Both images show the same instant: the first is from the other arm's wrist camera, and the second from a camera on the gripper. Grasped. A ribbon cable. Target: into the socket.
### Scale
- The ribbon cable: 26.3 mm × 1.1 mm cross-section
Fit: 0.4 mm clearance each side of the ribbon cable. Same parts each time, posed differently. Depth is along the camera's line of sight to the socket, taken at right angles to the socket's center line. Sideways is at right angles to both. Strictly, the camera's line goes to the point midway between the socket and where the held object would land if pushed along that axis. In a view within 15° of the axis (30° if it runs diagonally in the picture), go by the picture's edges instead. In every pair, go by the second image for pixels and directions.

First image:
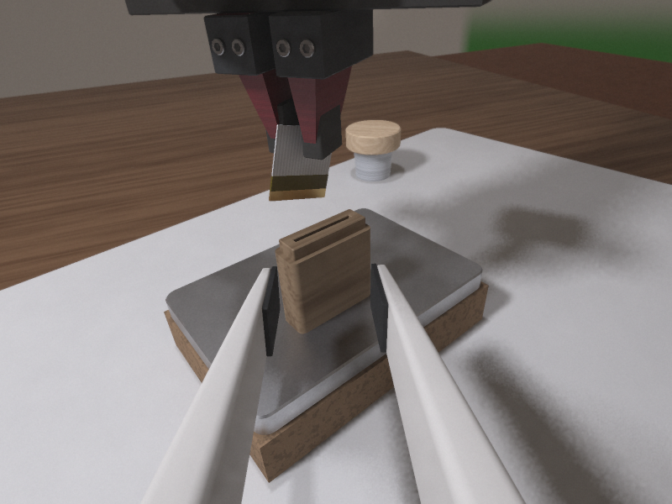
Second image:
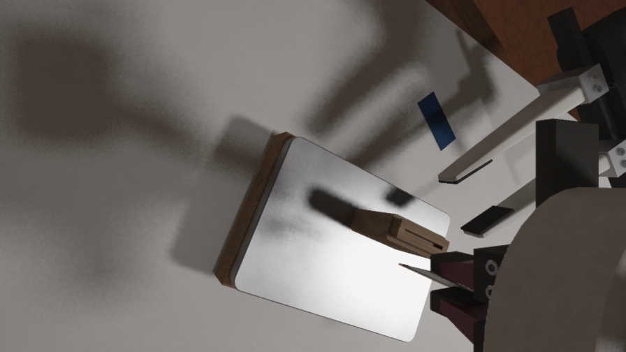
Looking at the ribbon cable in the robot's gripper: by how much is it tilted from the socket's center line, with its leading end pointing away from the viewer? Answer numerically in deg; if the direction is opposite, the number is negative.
15
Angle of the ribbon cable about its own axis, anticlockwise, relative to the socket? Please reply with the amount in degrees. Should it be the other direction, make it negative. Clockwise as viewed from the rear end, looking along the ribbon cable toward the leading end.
-3
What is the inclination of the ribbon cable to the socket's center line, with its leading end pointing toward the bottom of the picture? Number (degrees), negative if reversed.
3
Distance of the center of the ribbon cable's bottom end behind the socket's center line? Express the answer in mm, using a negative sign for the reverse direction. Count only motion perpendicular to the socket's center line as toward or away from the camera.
-2
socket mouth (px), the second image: [424, 239]
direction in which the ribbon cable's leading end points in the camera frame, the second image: [-0.20, 0.13, 0.97]

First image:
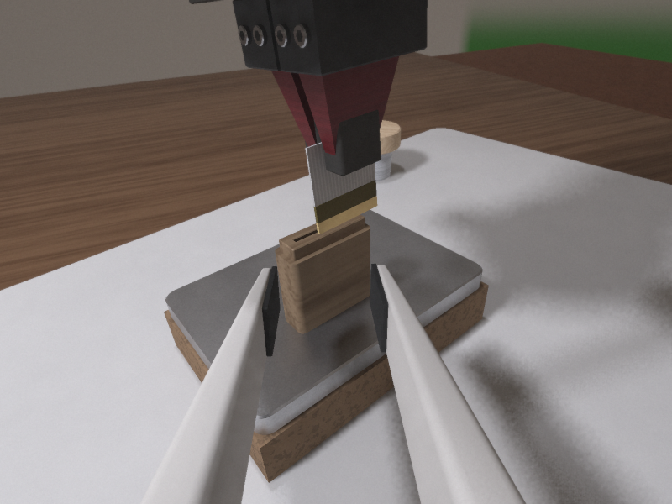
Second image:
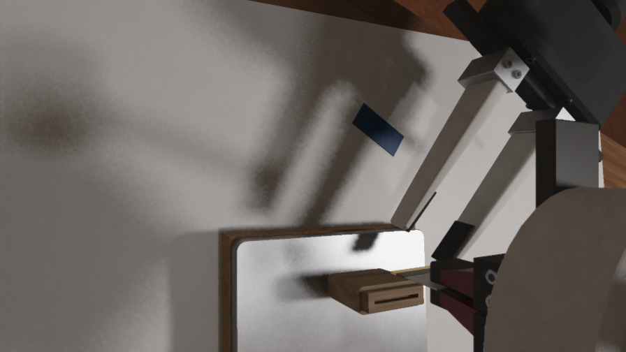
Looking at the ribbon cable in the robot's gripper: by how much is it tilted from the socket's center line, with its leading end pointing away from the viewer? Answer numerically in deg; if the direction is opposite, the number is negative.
-3
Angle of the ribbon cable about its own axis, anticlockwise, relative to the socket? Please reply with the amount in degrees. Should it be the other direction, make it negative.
1
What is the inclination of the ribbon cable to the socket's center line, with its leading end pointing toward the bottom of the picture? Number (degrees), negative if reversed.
-2
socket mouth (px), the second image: [397, 298]
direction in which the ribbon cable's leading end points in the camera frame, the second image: [-0.44, 0.00, 0.90]
